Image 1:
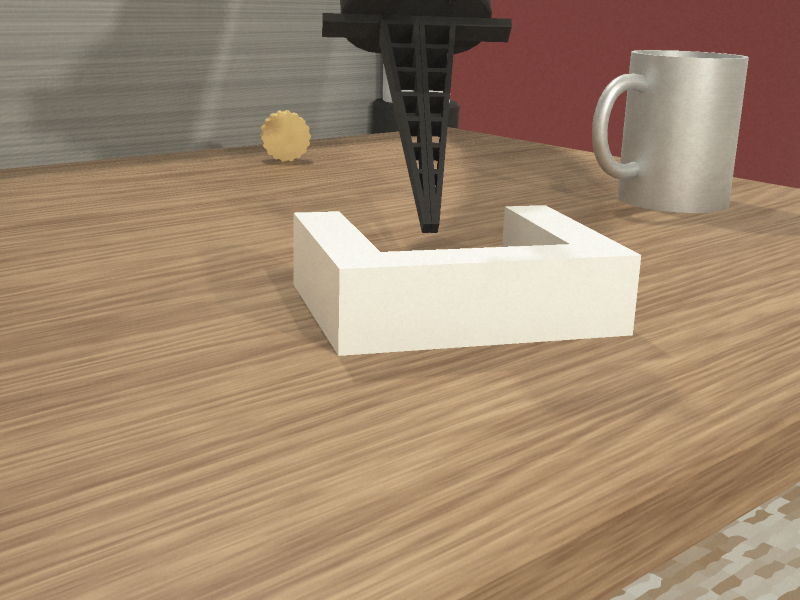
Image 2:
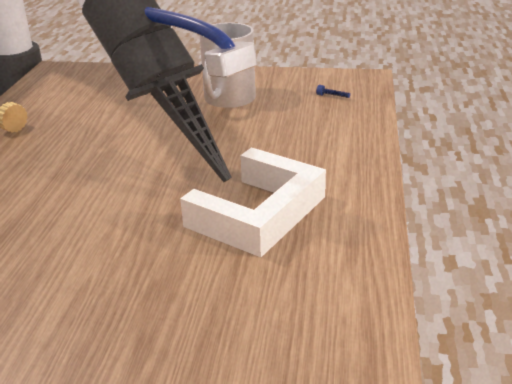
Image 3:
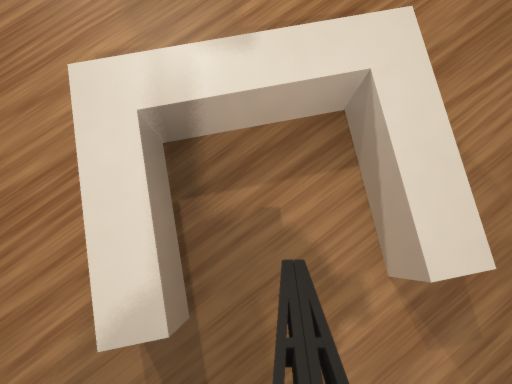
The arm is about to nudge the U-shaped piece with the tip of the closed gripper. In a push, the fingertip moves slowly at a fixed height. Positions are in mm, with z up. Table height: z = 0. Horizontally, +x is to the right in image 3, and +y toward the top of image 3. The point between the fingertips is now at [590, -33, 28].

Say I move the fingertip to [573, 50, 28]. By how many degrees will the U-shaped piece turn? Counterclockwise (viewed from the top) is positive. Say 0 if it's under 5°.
0

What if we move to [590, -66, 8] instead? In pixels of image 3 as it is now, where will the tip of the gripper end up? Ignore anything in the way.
[288, 355]

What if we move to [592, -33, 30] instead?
[299, 267]

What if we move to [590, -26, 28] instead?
[291, 245]

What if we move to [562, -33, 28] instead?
[207, 267]

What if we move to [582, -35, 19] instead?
[267, 271]

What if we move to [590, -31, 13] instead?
[287, 261]
